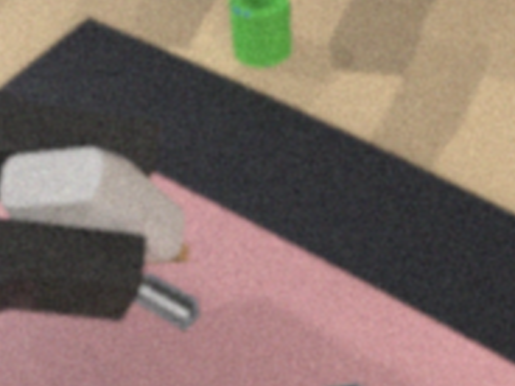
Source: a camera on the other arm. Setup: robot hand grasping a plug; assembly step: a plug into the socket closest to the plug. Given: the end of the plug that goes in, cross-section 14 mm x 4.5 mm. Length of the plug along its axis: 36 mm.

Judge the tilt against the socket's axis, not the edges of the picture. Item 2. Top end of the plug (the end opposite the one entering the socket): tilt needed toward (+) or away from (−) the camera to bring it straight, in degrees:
-18°
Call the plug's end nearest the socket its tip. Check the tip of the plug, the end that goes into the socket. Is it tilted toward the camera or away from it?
Away from it
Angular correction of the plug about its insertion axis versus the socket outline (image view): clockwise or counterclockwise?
clockwise
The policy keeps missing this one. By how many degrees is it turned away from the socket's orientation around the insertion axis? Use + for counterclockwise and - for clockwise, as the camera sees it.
29°
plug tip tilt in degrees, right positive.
19
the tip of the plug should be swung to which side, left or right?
left
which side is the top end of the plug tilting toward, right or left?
left
